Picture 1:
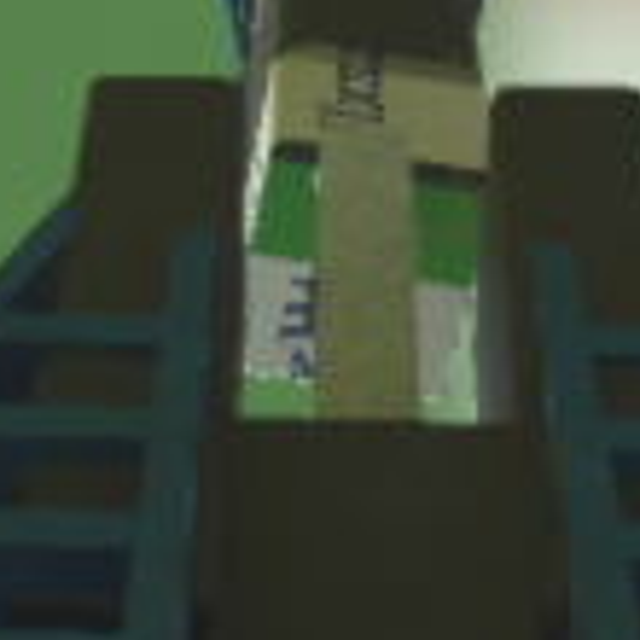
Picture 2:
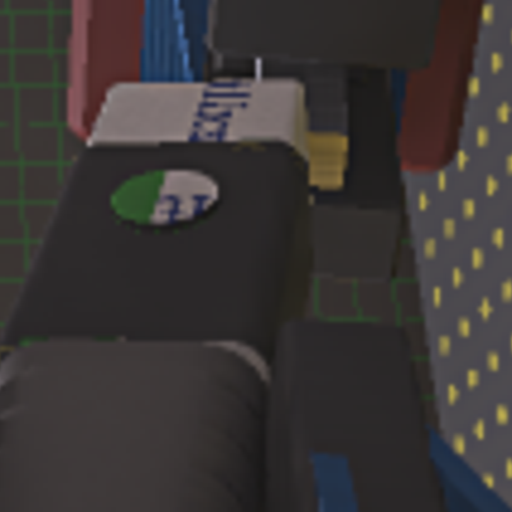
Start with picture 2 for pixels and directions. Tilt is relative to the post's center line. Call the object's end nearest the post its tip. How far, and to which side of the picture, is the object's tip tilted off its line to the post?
6° to the right
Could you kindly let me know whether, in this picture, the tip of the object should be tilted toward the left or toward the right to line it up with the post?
The tip should be tilted toward the left.
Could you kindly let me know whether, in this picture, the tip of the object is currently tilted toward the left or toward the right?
The tip is tilted toward the right.
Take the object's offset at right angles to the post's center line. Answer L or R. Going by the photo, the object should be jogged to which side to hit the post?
R
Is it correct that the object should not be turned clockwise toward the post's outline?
No
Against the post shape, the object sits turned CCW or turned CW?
CCW
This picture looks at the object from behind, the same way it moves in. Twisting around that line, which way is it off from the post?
Counterclockwise.
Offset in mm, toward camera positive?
1 mm
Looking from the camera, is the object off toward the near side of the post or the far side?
Near side
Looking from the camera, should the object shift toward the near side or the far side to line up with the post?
Far side
